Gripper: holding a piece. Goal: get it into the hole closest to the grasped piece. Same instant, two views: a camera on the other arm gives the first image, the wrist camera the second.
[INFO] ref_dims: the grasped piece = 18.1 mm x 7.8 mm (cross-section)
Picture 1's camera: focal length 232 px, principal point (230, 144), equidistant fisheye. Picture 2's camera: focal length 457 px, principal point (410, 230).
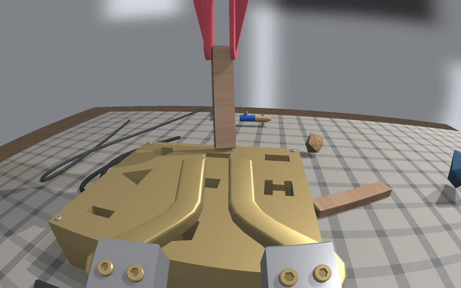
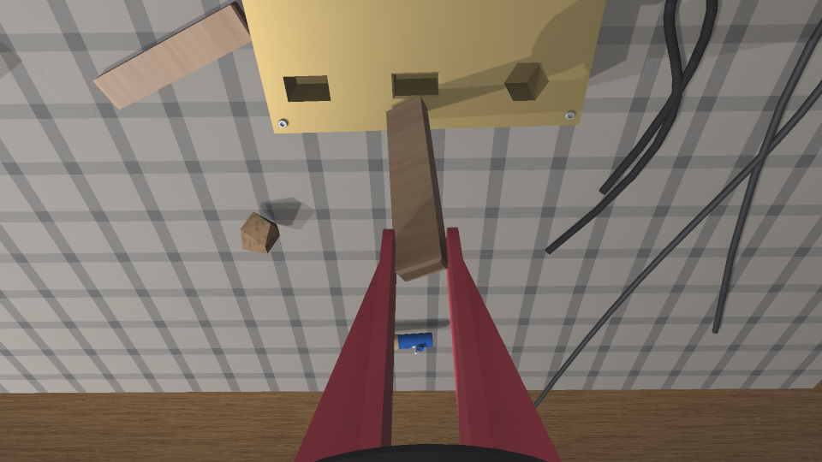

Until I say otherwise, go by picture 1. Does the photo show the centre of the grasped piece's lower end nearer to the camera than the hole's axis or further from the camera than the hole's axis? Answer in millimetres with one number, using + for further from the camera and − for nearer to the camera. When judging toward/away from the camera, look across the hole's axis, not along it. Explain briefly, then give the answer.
Picture 1: tip at (225, 148), hole at (217, 154)
Picture 2: tip at (406, 108), hole at (416, 85)
Let g be the gap along the axis, d the offset away from picture 1's camera, and s the offset to the right in picture 1
s ≈ 7.0 mm
In picture 1 it looks 5.0 mm out along the axis: 0.92 g + 0.39 d - 0.01 s = 5.0
In picture 2 it looks 10.2 mm out along the axis: 0.37 g + 0.91 d + 0.19 s = 10.2
Solving: g = 1.7 mm, d = 9.1 mm
Answer: 9.1

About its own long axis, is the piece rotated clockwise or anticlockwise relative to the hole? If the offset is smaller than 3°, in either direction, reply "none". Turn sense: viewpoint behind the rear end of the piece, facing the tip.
Anticlockwise

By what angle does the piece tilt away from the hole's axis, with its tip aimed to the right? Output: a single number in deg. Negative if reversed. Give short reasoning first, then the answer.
Tip at (225, 148)
50 mm back along its center line: (223, 92)
If it were straight, that would be at (224, 92)
The difference has a component of 0.8 px to the left
At about 1.17 px/mm, that's 0.8 / 1.17 = 0.7 mm
Its rear end leans asin(0.7 / 50) = 1° that way, so its tip points to the right
Answer: 1

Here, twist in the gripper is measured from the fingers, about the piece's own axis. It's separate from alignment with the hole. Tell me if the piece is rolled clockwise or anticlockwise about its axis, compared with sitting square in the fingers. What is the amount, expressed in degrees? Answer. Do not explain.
25° anticlockwise

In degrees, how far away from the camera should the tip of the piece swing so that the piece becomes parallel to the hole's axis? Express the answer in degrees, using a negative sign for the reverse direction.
14
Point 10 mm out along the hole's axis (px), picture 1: (216, 143)
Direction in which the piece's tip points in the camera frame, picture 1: [0.03, 0.99, 0.12]
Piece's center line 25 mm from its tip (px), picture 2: (410, 143)
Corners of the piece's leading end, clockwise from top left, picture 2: (389, 110), (418, 97), (423, 105), (394, 118)
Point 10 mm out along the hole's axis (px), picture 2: (416, 94)
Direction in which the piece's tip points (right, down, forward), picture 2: [-0.07, -0.79, 0.61]
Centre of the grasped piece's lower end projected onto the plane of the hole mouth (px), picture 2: (406, 106)
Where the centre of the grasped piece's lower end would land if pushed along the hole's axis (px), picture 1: (225, 150)

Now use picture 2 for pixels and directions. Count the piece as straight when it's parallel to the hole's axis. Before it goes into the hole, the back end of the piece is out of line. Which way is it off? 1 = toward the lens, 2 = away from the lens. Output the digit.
2

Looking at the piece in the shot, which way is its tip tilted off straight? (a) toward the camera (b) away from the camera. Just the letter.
a
